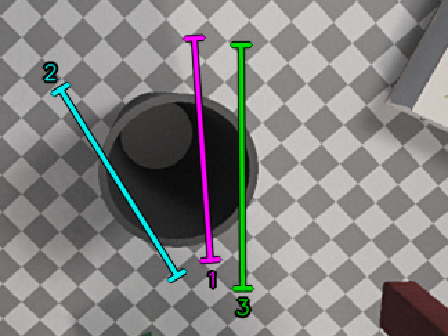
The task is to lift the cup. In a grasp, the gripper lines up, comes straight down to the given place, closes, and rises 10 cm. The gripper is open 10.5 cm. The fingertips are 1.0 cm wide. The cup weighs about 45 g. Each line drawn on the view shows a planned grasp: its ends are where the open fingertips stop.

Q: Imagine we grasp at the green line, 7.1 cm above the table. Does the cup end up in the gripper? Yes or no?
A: No
